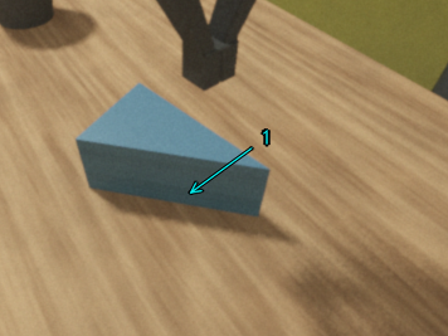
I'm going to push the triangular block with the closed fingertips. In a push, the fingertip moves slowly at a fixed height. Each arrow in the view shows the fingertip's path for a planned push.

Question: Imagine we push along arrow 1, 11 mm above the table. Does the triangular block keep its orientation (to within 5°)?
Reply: No.

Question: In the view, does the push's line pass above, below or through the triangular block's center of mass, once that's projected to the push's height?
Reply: Below it

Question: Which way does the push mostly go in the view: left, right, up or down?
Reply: left

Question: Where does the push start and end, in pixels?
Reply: From [251, 148] to [190, 192]
